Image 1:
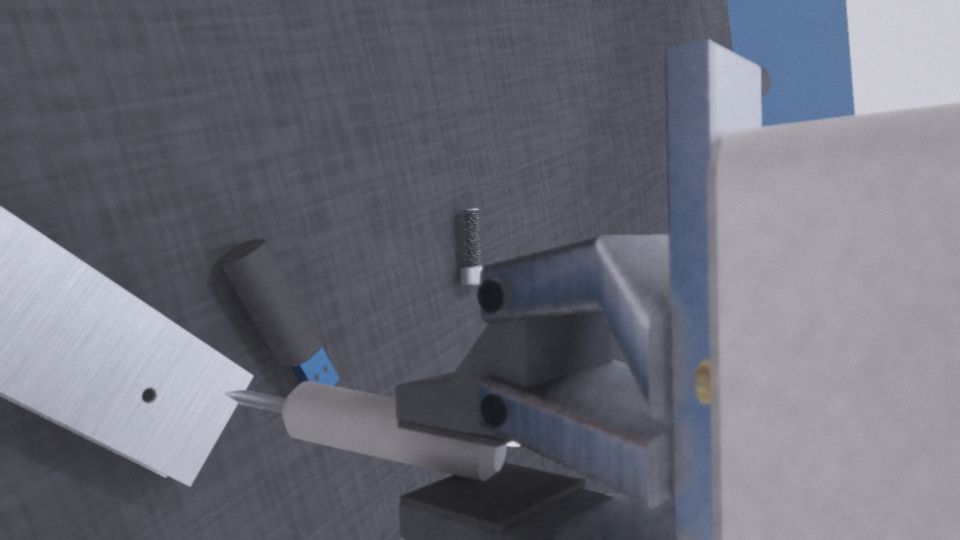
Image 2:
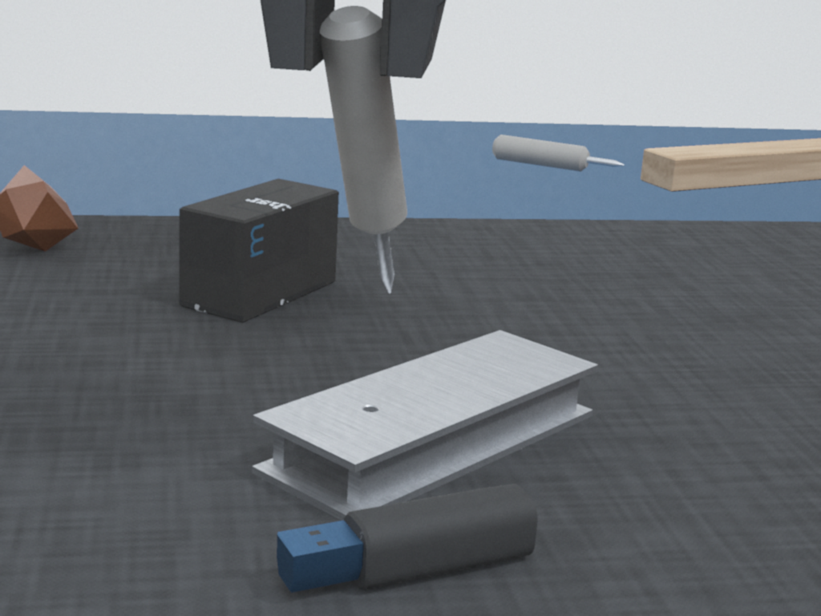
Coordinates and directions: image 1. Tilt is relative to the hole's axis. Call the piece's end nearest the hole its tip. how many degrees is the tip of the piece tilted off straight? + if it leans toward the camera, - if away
+20.7°
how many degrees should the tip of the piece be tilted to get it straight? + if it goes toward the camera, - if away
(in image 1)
-20.7°
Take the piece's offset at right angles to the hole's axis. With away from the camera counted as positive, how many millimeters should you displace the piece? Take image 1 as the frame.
-1 mm
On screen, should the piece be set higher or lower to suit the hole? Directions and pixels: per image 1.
lower
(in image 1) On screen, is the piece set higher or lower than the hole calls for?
higher
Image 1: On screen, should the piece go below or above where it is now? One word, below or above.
below
